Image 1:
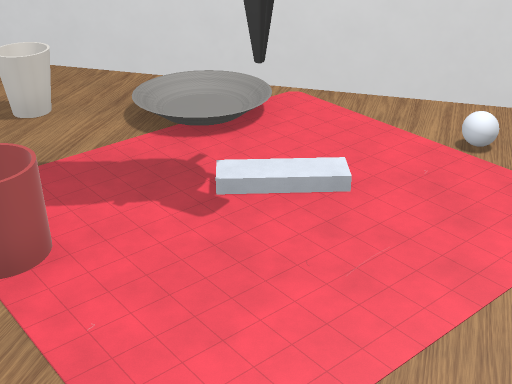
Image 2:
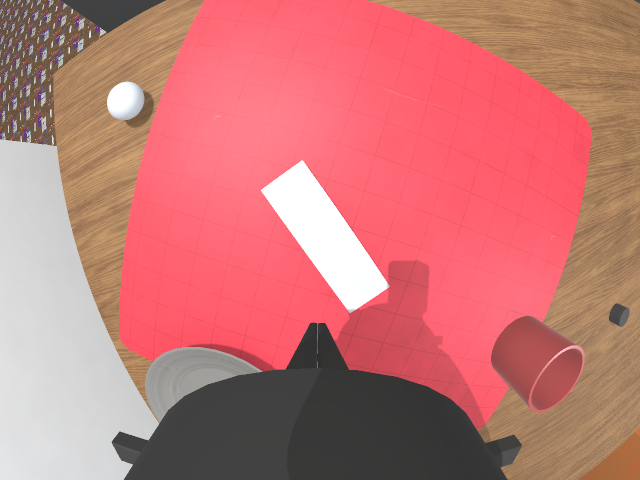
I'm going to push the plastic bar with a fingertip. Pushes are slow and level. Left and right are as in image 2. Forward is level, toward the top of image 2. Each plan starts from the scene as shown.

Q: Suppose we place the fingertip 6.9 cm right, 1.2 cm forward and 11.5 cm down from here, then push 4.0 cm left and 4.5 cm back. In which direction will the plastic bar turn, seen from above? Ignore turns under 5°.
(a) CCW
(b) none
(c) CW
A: c

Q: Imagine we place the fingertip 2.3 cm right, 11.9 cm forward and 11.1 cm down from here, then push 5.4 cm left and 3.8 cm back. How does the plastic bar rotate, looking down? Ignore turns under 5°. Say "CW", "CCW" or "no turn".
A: CCW

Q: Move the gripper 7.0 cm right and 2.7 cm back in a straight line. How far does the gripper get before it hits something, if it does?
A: All the way

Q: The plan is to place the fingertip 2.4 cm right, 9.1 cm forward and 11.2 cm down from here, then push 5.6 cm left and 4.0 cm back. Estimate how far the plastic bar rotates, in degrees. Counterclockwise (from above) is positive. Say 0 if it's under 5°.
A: 34

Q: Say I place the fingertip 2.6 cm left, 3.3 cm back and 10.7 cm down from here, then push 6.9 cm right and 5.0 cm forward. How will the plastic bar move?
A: It slides, and turns counterclockwise by about 35° (seen from above).

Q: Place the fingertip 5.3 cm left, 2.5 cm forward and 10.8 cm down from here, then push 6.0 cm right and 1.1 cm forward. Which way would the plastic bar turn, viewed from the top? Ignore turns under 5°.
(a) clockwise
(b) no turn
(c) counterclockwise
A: a

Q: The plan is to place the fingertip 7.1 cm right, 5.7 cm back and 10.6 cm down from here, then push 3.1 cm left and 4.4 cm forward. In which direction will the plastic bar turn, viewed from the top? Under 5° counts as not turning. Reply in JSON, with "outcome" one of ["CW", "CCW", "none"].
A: {"outcome": "none"}

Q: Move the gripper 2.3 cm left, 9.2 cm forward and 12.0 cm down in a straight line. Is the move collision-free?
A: No

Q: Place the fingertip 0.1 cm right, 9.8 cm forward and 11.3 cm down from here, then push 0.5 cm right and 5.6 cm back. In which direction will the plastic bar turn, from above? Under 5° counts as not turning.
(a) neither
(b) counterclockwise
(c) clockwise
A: b

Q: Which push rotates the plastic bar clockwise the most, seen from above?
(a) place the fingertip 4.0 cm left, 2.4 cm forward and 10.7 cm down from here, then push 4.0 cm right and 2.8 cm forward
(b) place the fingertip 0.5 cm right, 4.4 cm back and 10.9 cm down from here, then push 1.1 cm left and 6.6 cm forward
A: (a)

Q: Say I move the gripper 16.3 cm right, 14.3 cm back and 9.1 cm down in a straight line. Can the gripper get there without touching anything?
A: Yes.

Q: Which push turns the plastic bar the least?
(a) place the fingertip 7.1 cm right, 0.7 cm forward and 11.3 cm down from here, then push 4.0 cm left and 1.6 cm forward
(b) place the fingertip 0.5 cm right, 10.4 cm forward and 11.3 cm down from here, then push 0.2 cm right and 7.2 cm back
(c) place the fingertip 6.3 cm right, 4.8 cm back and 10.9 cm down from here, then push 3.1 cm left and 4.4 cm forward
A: (c)
